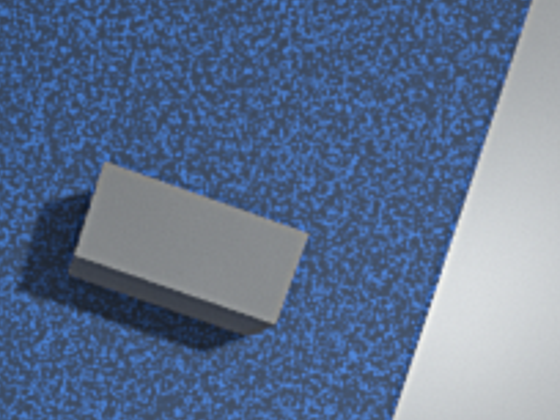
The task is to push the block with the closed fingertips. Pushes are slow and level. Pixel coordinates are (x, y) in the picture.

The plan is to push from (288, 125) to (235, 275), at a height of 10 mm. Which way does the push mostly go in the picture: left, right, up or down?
down

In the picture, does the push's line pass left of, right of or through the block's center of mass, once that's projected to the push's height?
Right of it

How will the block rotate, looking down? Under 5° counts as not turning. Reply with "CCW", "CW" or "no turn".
CW
